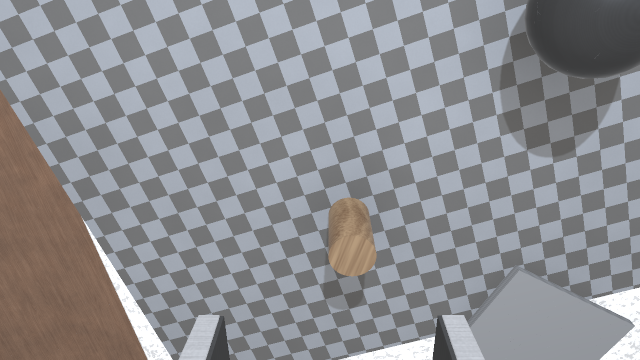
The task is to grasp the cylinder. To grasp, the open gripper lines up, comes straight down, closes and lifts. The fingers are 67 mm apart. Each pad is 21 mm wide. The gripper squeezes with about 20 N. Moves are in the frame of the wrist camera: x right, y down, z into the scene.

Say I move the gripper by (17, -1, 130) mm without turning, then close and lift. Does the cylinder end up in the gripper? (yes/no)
no
